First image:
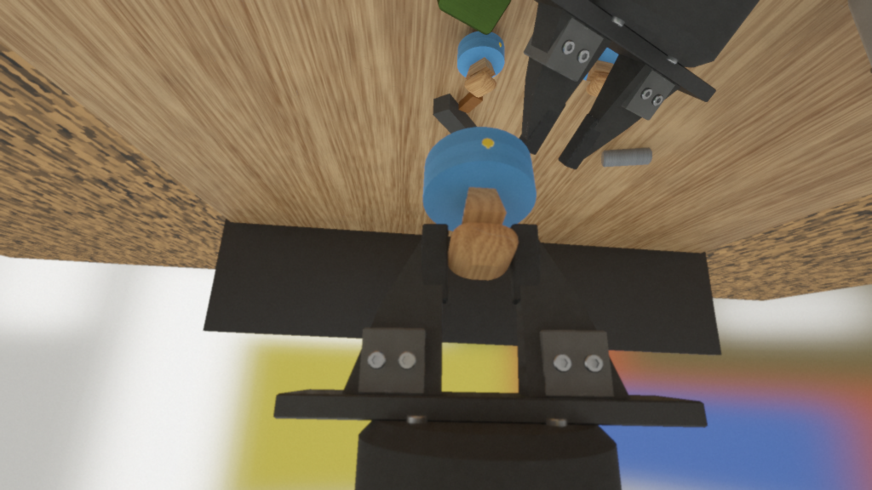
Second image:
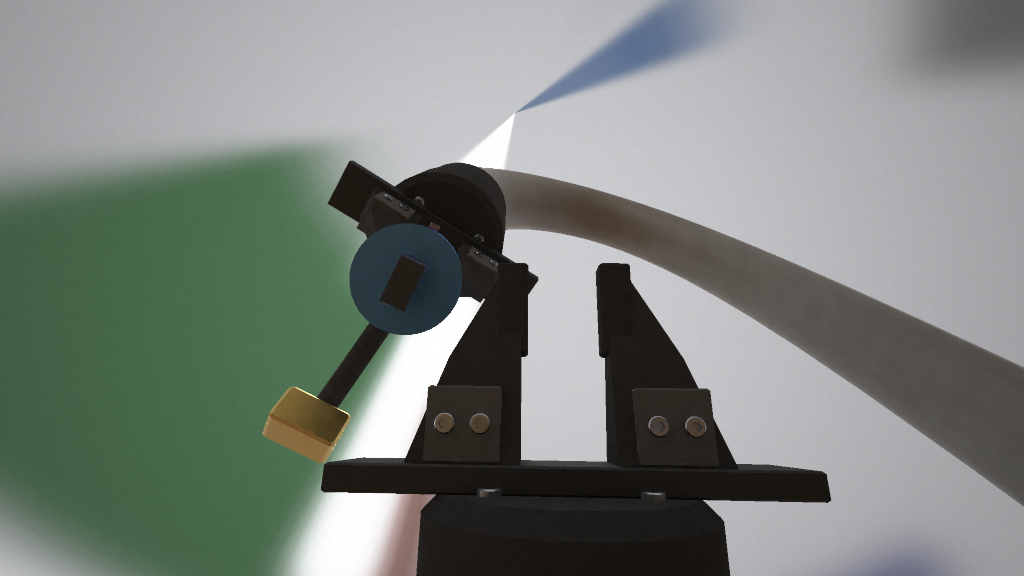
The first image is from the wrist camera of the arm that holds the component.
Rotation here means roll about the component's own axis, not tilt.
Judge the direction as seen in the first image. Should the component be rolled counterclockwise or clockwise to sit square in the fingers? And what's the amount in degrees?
counterclockwise, 5°
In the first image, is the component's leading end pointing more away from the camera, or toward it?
away
